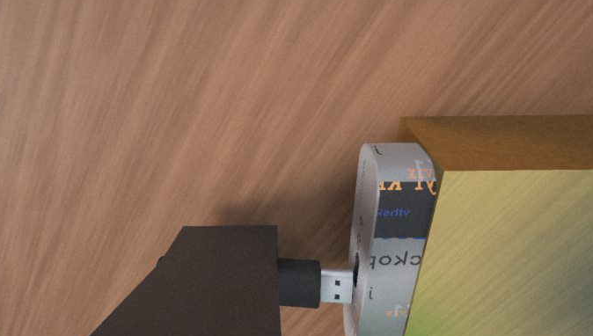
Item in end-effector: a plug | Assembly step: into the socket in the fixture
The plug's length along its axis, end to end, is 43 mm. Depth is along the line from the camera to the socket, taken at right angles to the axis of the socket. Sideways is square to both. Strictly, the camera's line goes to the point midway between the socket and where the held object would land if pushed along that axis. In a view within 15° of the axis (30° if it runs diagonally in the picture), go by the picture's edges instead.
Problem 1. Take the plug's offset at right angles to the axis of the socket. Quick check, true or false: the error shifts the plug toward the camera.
False

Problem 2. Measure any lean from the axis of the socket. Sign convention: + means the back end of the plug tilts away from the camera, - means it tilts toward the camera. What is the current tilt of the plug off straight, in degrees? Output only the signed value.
+6

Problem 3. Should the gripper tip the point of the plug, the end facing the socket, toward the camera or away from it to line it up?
Away from it

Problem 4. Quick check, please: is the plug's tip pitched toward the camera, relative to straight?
Yes

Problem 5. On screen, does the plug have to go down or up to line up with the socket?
Up

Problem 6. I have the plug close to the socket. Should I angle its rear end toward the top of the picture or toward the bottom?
Bottom

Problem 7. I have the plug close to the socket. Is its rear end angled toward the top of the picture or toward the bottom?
Top

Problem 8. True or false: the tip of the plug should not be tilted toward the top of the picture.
False
